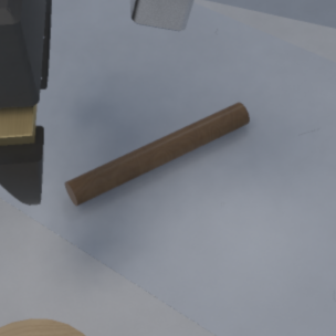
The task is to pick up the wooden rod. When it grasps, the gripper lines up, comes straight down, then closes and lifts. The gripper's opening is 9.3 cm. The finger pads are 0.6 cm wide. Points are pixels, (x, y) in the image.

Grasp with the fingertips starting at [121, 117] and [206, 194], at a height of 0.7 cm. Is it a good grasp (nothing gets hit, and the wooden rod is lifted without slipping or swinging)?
Yes
